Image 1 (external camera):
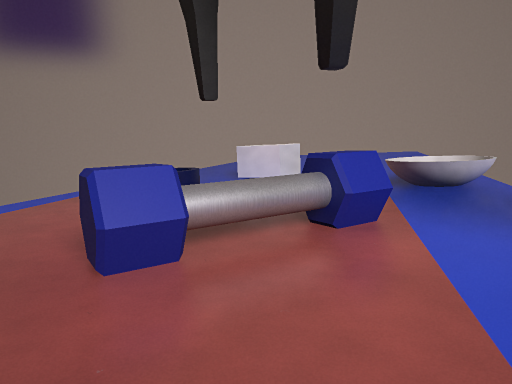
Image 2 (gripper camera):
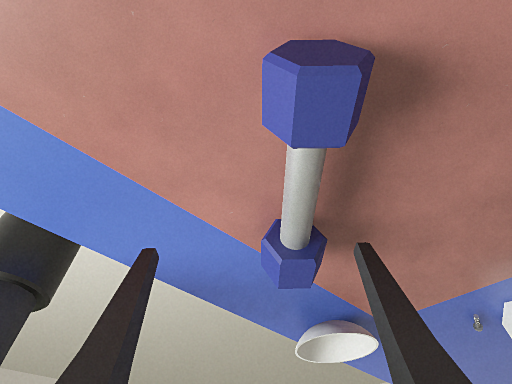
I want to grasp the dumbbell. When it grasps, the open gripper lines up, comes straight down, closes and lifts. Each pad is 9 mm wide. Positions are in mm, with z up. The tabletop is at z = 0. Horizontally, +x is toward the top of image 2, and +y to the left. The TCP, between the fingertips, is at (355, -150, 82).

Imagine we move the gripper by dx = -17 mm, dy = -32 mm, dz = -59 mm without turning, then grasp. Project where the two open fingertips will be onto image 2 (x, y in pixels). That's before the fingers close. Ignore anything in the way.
(228, 196) and (369, 192)

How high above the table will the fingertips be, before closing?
23 mm

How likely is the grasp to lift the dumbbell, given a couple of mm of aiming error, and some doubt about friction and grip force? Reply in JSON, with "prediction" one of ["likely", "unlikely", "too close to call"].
{"prediction": "likely"}

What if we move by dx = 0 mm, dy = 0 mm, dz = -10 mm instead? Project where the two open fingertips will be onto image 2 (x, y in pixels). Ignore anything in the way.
(161, 235) and (349, 230)

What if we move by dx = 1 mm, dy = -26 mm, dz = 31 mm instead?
(199, 310) and (436, 303)
